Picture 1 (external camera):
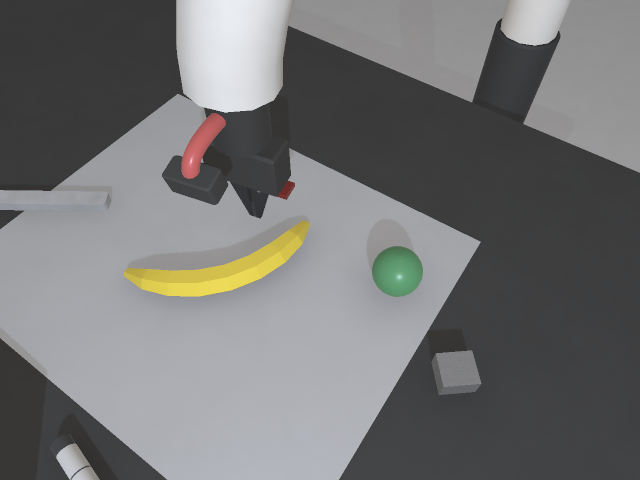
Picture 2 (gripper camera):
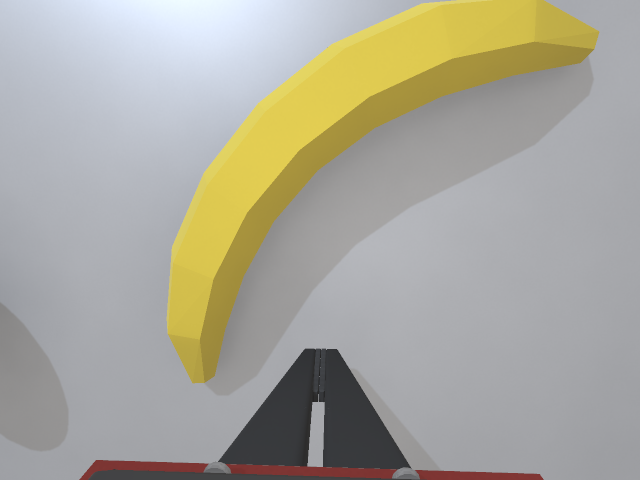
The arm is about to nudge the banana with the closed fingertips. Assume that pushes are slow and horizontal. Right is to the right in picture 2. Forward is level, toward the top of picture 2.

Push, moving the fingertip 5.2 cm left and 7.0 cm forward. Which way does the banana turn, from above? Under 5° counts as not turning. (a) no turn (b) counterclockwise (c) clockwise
c
